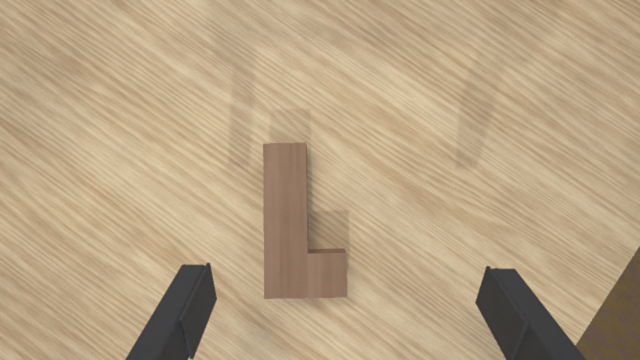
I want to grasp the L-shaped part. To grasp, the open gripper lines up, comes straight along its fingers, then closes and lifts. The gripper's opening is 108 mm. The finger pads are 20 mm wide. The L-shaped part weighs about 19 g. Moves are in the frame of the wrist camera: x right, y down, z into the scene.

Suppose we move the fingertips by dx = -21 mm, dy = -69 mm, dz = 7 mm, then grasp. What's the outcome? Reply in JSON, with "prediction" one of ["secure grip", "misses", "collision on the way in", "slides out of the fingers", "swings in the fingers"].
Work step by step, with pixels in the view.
Open fingertips: (171, 115) and (423, 117)
Their height above the table: 43 mm
Way in: clear.
Between the pads: nothing. They close 47 mm to the side of it.
Answer: {"prediction": "misses"}

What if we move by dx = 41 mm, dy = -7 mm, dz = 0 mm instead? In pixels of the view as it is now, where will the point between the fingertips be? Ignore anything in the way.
(447, 266)
